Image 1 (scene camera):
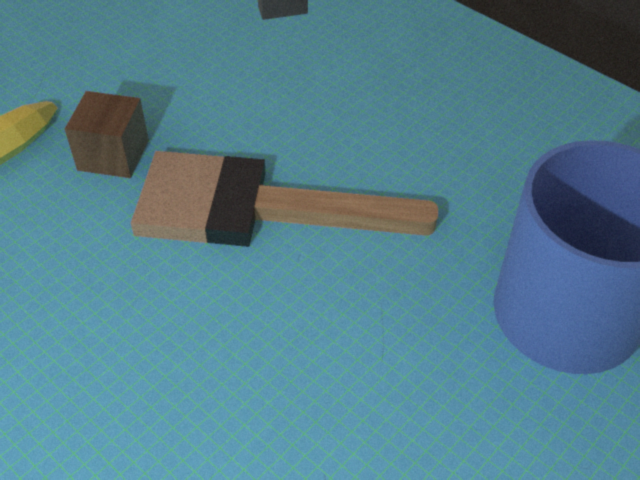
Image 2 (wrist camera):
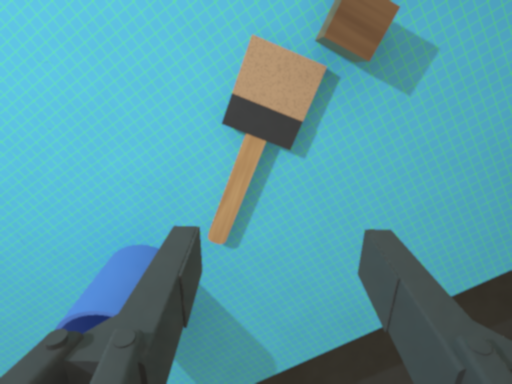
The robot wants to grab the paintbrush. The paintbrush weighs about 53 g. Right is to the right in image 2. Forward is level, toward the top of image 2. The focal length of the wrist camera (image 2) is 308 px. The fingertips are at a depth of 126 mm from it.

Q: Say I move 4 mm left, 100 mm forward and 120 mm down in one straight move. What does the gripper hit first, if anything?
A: Nothing

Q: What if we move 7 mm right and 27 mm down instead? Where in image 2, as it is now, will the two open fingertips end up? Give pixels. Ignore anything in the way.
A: (225, 218) and (357, 221)
